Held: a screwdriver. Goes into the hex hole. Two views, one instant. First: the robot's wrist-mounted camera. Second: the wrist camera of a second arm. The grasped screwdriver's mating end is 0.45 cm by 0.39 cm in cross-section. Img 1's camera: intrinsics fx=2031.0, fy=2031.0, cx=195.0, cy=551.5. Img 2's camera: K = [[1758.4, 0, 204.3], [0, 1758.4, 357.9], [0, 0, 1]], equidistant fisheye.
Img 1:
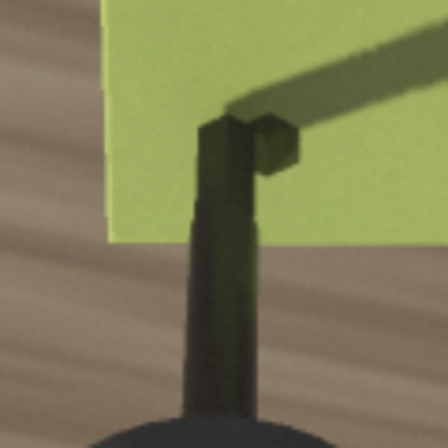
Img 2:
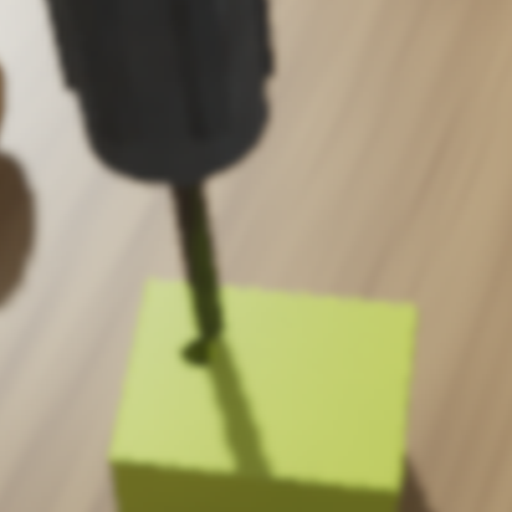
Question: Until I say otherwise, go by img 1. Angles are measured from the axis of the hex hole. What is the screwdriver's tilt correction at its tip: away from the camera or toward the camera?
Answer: The tip needs 4° away from the camera.
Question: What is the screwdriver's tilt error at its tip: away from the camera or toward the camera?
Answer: The tip is off by 4° toward the camera.
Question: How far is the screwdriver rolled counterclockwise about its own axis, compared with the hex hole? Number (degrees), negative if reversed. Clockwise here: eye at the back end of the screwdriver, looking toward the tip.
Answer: 0
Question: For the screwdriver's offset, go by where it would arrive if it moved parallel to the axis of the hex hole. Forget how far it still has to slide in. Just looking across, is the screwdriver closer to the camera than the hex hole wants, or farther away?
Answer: closer
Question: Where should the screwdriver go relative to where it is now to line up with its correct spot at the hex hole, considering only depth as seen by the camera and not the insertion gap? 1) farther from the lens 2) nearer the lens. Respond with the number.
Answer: 1
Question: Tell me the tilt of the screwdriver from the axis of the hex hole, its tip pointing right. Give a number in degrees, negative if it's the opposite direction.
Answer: 1
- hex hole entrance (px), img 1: [268, 145]
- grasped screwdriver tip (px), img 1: [226, 138]
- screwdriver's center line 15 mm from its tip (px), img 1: [222, 281]
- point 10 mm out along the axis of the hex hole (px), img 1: [270, 229]
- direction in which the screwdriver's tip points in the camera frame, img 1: [0.03, -0.74, 0.68]
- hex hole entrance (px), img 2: [197, 353]
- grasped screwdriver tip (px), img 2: [210, 330]
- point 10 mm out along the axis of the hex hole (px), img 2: [194, 305]
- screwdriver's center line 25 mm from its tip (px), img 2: [189, 198]
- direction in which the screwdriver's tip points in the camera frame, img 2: [0.10, 0.60, 0.79]
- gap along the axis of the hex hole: 1.2 mm
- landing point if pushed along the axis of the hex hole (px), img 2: [210, 335]
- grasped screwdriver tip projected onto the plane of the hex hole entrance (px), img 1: [226, 128]
